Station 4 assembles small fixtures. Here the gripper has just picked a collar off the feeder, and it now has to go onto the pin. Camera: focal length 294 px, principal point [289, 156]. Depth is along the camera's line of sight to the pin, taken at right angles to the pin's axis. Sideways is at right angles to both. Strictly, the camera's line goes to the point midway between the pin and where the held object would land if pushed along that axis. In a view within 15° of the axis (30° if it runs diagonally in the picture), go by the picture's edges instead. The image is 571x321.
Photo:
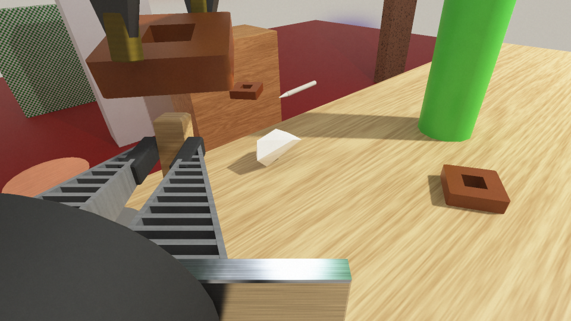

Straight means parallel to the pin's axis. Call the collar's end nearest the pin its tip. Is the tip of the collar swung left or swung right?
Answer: It's swung right.

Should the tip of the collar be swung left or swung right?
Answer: It should be swung left.

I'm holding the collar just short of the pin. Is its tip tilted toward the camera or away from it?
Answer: Away from the camera.

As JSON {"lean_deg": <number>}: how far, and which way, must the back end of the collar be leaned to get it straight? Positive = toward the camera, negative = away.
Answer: {"lean_deg": -18}

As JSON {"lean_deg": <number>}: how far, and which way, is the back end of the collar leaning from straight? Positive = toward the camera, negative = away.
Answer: {"lean_deg": 18}

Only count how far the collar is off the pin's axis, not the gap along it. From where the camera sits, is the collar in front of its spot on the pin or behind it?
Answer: behind

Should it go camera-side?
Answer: Yes.

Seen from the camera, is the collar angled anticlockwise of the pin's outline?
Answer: Yes

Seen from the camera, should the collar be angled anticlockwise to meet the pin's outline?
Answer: No

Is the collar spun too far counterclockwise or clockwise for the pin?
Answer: Counterclockwise

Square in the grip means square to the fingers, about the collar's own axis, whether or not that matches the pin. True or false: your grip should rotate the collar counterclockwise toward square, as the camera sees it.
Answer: False

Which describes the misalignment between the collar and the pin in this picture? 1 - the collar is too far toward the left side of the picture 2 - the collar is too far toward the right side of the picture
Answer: 2

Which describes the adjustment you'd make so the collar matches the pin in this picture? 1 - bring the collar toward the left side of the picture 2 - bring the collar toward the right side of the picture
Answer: 1
